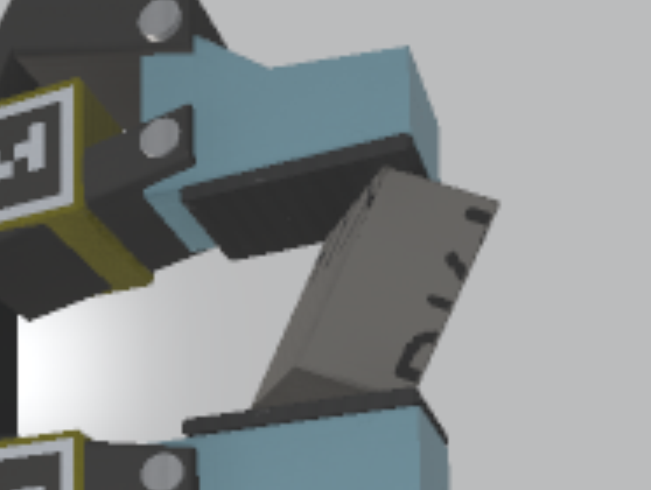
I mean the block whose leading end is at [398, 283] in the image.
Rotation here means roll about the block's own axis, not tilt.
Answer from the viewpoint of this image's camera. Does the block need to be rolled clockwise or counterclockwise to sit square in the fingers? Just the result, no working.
Counterclockwise
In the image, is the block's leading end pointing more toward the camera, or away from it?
Toward
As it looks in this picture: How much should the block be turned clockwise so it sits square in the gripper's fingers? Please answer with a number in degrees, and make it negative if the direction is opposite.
-22.7
